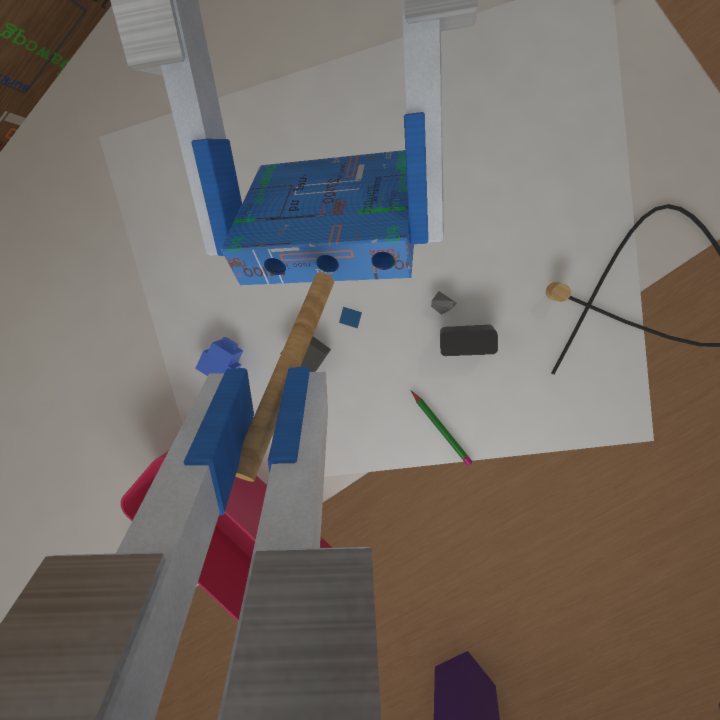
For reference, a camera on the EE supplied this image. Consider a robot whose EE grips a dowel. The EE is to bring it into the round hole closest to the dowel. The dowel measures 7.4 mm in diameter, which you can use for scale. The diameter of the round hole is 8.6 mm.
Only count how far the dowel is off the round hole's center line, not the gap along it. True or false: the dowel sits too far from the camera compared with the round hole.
True
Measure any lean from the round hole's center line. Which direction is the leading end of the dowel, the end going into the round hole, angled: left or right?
right
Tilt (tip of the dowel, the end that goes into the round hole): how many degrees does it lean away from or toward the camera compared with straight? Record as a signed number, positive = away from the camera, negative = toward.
-9°
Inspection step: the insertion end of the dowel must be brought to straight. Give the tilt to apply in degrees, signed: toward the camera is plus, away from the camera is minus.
-9°
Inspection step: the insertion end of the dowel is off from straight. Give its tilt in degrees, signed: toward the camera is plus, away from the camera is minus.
9°
